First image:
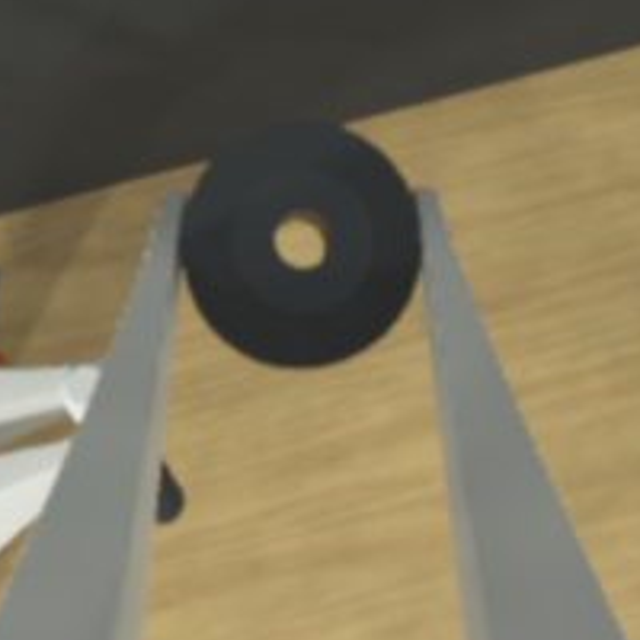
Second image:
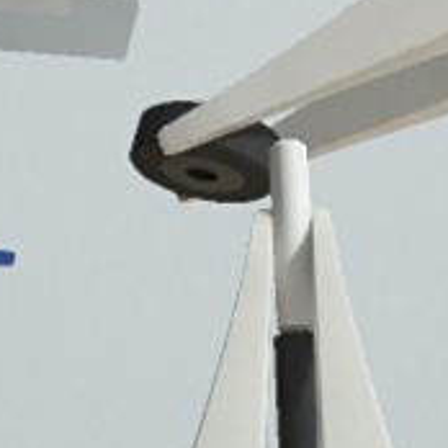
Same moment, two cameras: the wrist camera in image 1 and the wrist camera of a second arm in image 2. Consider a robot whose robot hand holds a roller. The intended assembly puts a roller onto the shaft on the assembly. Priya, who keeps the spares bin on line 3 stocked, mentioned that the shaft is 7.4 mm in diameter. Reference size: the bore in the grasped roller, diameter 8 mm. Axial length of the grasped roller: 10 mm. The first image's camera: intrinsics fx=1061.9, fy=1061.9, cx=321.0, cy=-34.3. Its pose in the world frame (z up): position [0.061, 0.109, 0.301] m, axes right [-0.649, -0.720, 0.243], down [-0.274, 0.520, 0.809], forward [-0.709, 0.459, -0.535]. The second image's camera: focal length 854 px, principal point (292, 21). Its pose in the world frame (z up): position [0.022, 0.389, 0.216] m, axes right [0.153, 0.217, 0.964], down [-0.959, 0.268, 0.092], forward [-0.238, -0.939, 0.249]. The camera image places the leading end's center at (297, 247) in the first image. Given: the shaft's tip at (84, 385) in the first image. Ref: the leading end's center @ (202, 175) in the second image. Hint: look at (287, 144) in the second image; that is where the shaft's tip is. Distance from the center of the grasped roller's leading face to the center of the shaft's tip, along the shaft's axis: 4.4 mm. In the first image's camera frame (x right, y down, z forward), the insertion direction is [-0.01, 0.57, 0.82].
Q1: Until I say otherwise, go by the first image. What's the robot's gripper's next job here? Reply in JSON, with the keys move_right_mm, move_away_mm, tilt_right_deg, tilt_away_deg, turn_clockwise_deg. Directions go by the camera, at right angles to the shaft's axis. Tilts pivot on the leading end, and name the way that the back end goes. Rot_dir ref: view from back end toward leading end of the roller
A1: {"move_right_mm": -35.2, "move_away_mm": -7.9, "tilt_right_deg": -1, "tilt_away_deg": 14, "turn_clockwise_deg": 0}
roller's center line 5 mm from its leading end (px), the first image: (300, 243)
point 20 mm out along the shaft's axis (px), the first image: (58, 346)
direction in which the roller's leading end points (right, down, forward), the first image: [-0.10, 0.37, 0.92]
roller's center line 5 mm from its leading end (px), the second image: (206, 155)
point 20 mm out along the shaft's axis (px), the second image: (282, 53)
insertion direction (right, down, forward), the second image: [0.06, 0.88, -0.46]
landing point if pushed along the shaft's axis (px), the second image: (202, 193)
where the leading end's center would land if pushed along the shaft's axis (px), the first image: (297, 257)
